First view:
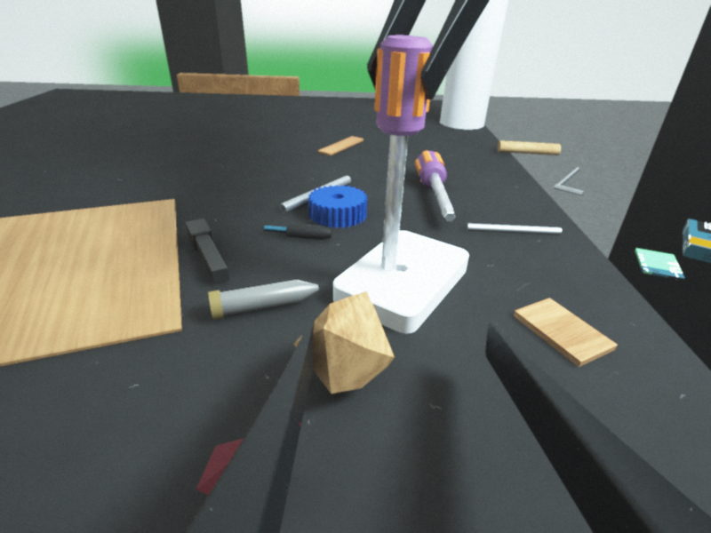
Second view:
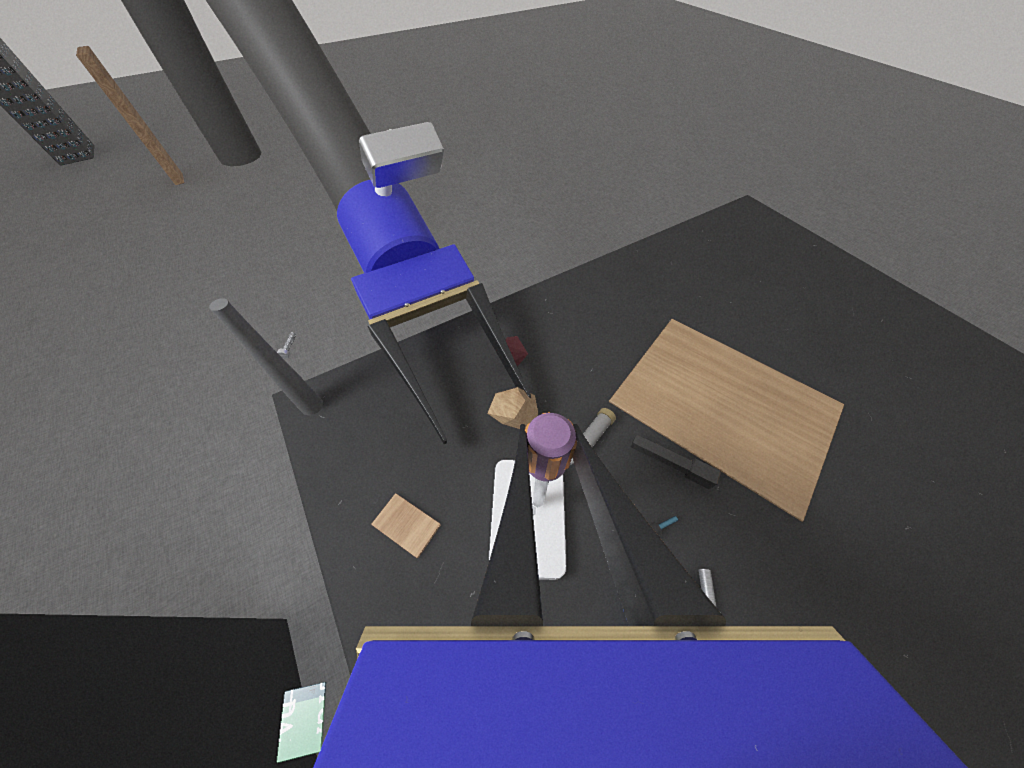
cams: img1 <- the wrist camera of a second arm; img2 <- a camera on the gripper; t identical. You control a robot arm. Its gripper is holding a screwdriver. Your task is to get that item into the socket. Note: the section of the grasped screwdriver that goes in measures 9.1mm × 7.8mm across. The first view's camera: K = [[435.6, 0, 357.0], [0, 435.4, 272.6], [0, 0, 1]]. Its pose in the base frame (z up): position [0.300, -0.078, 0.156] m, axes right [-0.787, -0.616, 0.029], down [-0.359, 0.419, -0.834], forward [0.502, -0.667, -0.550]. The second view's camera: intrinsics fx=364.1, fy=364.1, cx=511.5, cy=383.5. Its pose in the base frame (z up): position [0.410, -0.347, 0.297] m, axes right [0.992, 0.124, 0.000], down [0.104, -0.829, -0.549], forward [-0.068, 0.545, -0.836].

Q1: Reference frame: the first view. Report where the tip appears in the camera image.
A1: (388, 267)

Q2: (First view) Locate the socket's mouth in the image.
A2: (400, 267)

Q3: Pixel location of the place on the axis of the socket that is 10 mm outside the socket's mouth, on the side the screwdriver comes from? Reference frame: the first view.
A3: (401, 253)

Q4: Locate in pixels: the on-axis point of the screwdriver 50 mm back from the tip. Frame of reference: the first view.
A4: (394, 190)

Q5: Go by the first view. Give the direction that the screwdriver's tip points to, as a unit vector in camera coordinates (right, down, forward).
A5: [-0.03, 0.83, 0.55]

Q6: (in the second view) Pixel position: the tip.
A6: (537, 502)

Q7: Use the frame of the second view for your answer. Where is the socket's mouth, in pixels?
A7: (530, 510)

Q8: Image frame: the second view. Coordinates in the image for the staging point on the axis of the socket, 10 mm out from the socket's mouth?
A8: (531, 507)

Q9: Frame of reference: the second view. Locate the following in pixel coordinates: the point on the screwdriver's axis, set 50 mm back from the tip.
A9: (541, 480)

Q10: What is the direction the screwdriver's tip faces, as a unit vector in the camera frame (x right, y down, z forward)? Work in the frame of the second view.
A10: [0.00, 0.55, 0.84]

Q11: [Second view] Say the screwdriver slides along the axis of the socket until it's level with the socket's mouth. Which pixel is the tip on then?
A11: (537, 502)

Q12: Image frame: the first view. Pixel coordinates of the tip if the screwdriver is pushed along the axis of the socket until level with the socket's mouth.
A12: (388, 269)

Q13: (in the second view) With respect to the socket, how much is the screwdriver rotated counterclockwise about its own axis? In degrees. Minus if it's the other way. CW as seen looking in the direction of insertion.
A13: 2

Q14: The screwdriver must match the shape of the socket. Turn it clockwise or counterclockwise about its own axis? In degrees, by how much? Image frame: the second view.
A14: clockwise, 2°

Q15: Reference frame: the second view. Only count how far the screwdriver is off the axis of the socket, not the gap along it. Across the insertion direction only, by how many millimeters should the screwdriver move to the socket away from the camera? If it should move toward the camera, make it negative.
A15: -7.1 mm

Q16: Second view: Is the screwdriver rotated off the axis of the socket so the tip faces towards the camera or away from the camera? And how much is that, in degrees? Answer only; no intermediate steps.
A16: 0°

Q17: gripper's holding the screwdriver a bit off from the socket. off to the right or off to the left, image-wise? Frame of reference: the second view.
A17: to the right

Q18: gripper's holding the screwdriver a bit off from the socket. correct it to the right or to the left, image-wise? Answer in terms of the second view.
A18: to the left

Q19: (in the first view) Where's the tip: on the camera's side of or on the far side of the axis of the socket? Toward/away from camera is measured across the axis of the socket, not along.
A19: camera's side

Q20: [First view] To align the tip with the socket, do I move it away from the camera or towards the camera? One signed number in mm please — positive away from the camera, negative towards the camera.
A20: 3.2
